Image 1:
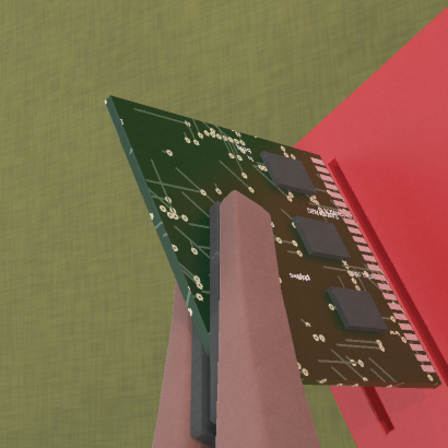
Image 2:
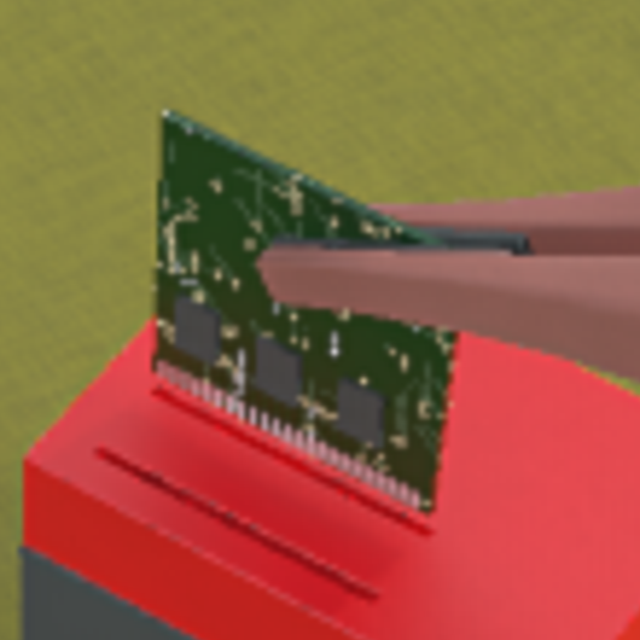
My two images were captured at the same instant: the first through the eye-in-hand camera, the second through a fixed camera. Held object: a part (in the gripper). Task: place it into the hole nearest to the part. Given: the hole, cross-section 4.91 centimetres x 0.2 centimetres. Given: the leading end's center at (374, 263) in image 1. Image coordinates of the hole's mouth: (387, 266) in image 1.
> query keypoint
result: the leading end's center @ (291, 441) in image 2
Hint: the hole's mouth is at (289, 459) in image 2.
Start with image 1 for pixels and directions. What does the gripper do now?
It's lined up and straight, so push it straight in.
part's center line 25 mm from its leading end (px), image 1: (285, 248)
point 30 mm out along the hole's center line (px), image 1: (281, 247)
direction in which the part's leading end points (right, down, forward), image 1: [0.69, 0.18, 0.70]
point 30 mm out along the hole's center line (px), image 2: (301, 321)
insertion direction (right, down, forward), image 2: [0.02, 0.58, 0.81]
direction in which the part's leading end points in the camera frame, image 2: [0.02, 0.58, 0.81]
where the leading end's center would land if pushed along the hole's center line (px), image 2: (289, 459)
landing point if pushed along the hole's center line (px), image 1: (387, 266)
